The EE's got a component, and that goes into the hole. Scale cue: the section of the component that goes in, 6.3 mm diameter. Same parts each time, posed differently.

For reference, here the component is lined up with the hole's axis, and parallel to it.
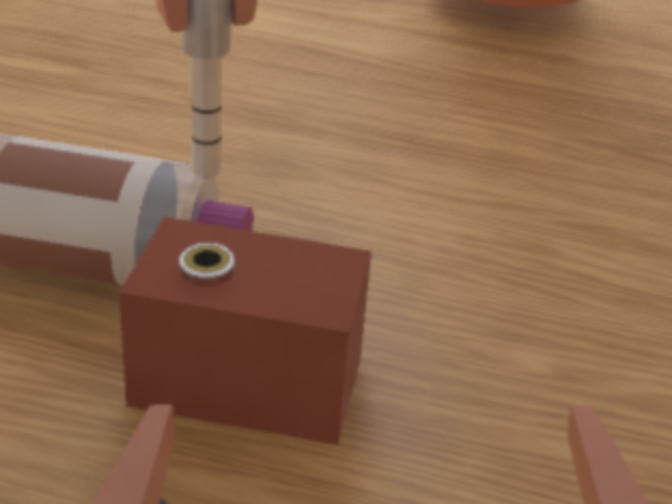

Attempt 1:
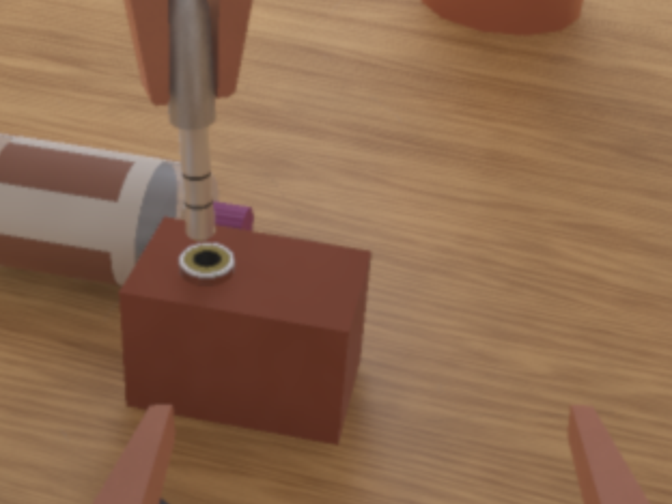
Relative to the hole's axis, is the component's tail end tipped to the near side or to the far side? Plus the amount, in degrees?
Far side, 1°
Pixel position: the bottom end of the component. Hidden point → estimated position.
(201, 235)
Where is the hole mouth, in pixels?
(207, 258)
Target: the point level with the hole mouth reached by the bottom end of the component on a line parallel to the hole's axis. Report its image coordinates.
(201, 259)
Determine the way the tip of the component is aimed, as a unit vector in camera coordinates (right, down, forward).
[-0.03, 0.84, 0.54]

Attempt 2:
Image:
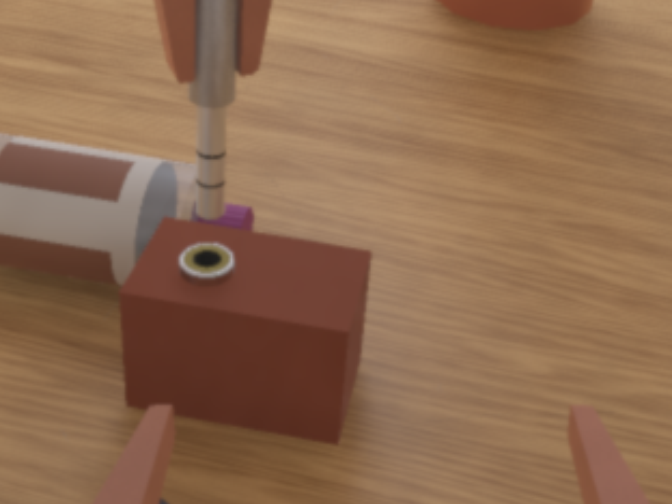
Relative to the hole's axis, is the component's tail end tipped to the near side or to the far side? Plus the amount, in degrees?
0°
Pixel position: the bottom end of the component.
(210, 214)
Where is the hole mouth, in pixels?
(207, 258)
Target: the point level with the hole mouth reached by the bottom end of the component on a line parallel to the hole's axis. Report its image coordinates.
(210, 254)
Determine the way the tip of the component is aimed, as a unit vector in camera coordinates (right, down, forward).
[-0.09, 0.84, 0.54]

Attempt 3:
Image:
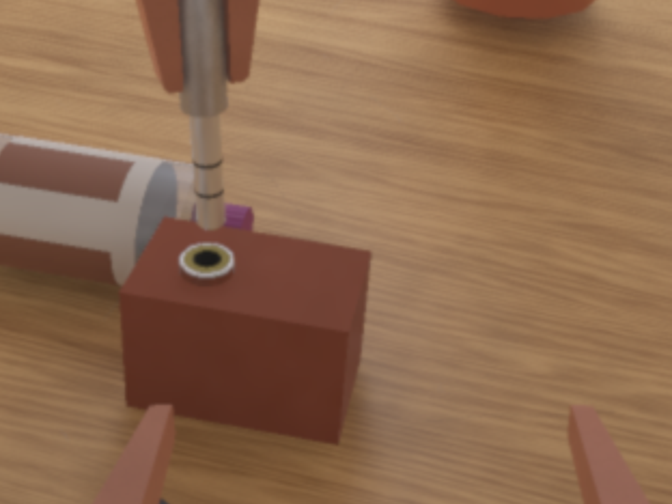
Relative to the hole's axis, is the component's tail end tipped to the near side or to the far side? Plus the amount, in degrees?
0°
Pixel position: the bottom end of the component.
(211, 224)
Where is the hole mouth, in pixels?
(207, 258)
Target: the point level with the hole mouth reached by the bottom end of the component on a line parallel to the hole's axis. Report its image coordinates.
(211, 266)
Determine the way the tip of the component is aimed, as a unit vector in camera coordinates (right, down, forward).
[-0.03, 0.83, 0.55]

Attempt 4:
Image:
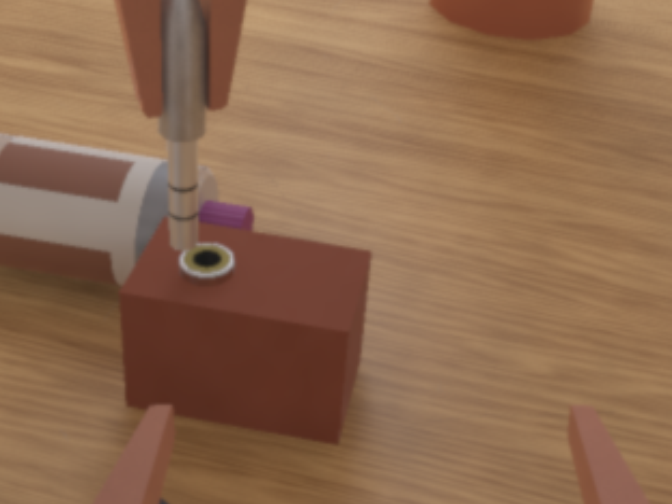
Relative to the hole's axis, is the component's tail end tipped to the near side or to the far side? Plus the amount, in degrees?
0°
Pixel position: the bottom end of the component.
(184, 245)
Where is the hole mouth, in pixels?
(207, 258)
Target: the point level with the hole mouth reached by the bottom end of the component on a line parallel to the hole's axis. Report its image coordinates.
(184, 262)
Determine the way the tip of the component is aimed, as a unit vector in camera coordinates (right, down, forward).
[-0.08, 0.84, 0.54]

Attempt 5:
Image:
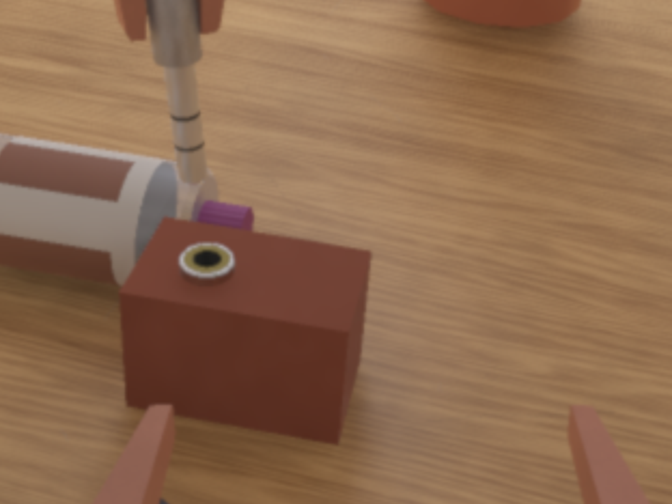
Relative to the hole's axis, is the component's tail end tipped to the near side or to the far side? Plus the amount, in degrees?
Near side, 1°
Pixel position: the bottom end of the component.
(193, 178)
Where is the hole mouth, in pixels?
(207, 258)
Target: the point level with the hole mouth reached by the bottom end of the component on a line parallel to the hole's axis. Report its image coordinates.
(194, 259)
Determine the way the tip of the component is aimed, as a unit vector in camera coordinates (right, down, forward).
[0.01, 0.82, 0.58]

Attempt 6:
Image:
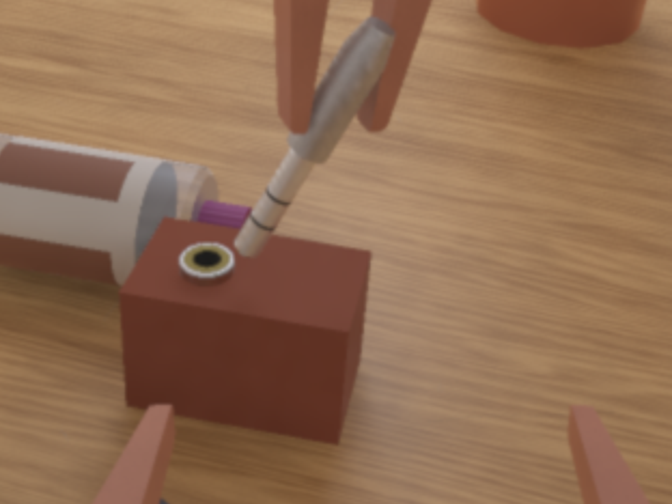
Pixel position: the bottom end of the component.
(245, 250)
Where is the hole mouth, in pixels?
(207, 258)
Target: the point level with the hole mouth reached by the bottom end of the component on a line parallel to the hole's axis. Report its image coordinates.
(245, 271)
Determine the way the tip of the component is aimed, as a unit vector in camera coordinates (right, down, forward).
[-0.49, 0.75, 0.45]
